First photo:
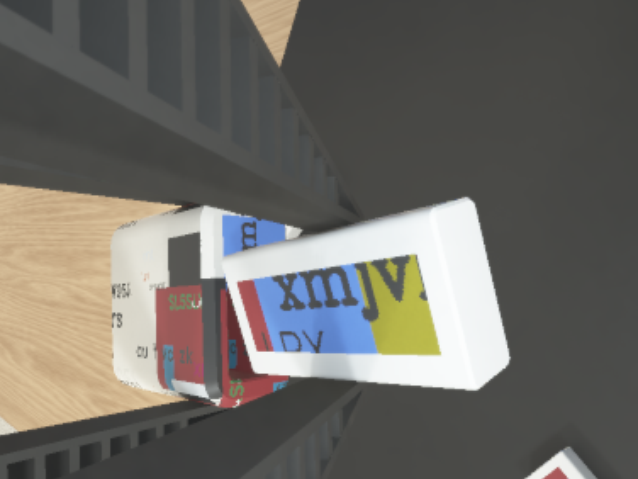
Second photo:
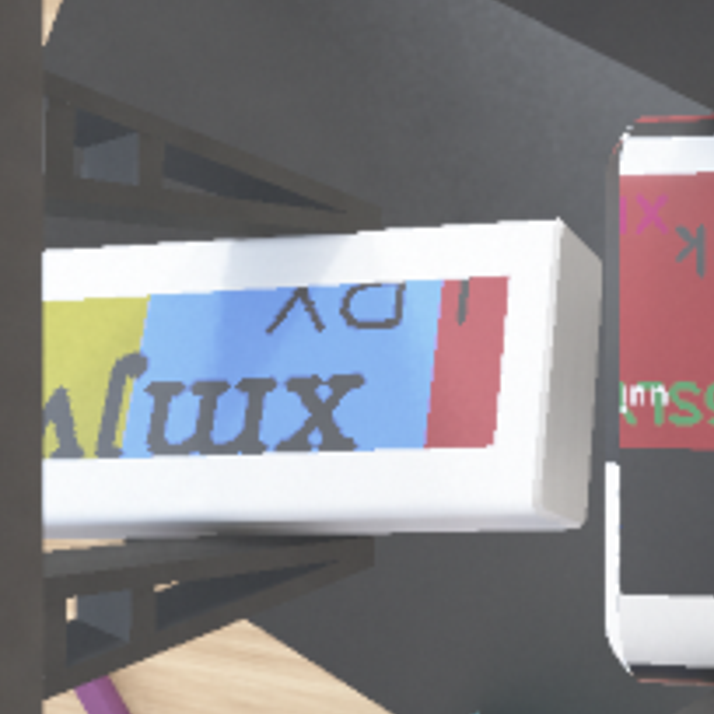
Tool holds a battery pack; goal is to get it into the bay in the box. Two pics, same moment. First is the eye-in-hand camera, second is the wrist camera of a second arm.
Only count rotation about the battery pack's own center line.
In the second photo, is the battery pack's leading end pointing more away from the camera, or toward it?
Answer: toward
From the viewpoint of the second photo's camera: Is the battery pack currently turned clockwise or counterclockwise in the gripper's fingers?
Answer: clockwise
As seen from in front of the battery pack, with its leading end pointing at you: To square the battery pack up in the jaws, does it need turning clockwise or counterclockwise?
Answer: counterclockwise
